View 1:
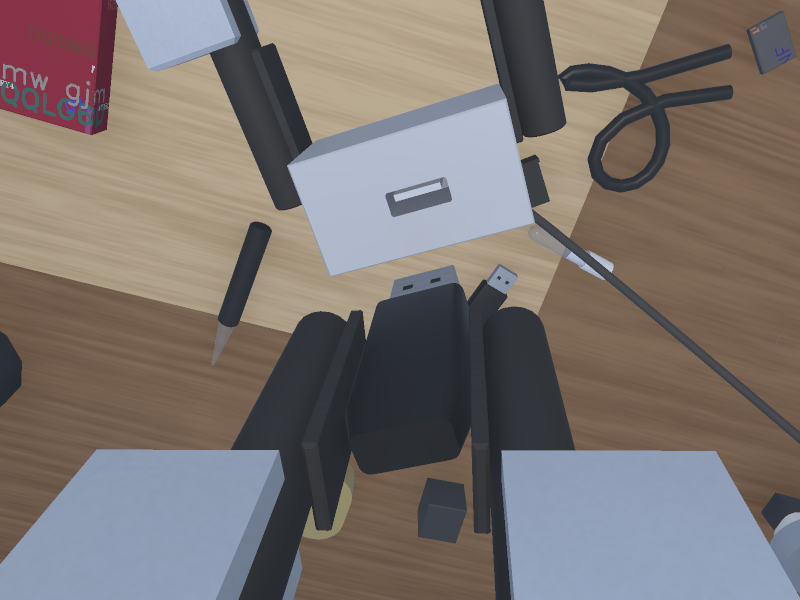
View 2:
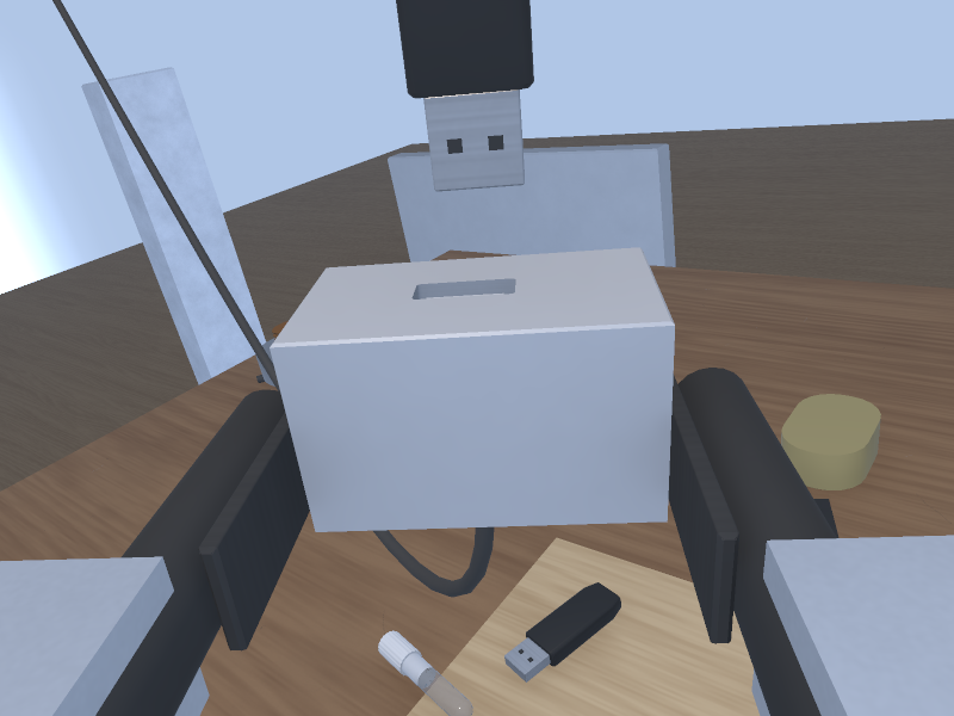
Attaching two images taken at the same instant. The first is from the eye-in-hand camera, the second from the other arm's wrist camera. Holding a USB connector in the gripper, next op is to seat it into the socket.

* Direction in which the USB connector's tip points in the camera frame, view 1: [0.09, -0.43, 0.90]
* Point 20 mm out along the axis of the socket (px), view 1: [410, 230]
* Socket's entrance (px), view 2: [464, 288]
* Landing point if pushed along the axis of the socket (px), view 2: [486, 250]
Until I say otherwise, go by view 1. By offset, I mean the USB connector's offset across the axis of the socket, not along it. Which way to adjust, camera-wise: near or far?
Near.
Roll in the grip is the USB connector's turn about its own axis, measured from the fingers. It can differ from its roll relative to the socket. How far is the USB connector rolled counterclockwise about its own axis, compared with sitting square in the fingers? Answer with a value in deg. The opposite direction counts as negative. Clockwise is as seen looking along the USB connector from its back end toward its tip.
14
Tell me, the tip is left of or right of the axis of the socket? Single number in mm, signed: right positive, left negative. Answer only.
4.5
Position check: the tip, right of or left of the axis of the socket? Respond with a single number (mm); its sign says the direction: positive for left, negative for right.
-4.5
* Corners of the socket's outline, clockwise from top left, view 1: [384, 193], [445, 176], [452, 200], [392, 217]
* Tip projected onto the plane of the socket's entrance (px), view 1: [429, 264]
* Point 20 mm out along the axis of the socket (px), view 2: [446, 119]
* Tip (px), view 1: [426, 282]
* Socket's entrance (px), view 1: [418, 197]
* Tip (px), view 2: [480, 184]
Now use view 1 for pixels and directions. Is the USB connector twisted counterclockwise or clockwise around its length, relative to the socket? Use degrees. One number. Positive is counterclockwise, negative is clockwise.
0
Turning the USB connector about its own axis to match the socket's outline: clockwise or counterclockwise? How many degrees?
0 deg
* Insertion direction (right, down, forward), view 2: [0.09, 0.88, 0.46]
